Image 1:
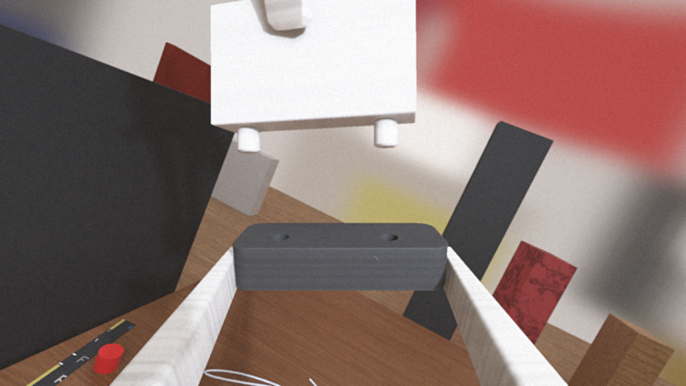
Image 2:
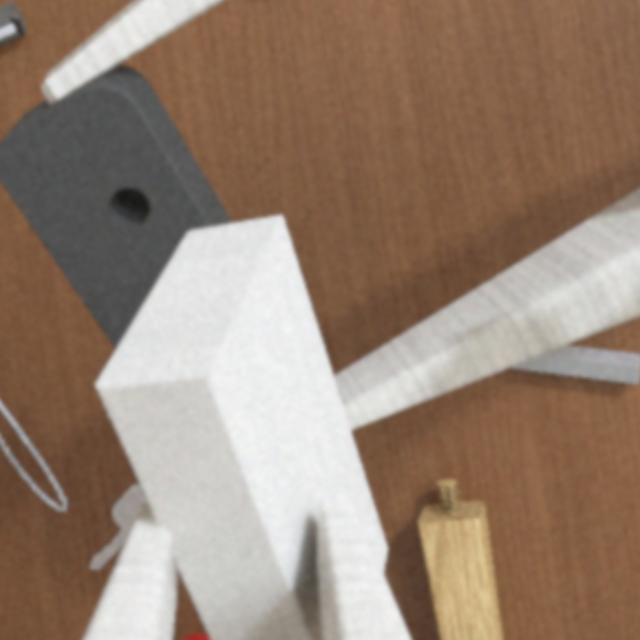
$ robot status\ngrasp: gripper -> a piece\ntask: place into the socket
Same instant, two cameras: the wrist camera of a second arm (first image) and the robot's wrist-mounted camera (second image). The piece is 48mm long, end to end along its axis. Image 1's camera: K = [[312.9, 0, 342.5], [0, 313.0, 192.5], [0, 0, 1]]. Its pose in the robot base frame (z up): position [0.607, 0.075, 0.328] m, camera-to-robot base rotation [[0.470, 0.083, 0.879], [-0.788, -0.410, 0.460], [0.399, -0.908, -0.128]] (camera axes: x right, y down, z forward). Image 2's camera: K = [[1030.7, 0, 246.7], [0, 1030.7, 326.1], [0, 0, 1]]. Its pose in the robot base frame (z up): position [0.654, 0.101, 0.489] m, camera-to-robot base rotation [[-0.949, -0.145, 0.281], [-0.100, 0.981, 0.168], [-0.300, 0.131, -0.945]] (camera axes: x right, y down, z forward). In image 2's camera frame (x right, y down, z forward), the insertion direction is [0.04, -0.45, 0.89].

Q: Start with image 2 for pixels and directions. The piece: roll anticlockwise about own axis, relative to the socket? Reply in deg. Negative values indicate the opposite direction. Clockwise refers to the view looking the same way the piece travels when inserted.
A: -12
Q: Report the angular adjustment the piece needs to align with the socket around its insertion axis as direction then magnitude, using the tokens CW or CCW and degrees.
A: CCW 12
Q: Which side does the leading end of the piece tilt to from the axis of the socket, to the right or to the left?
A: Right
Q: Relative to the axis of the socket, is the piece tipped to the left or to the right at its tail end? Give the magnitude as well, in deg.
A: 11 degrees left
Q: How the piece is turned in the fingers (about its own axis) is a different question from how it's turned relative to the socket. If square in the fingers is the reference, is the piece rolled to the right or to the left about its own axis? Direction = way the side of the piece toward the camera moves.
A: Left
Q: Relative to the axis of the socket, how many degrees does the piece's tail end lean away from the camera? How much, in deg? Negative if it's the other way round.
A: +8
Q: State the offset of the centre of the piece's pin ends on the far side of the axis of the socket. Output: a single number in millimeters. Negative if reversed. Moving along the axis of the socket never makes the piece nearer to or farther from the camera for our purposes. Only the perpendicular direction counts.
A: -8.7
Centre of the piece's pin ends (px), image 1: (313, 149)
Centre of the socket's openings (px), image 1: (333, 237)
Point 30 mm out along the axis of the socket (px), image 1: (333, 167)
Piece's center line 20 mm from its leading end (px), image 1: (313, 89)
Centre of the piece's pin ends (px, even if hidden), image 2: (305, 370)
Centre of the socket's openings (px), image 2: (190, 302)
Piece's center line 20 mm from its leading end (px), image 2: (280, 446)
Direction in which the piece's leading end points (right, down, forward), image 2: [0.24, -0.54, 0.81]
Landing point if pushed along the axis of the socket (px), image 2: (304, 275)
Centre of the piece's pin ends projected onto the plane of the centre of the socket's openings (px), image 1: (316, 260)
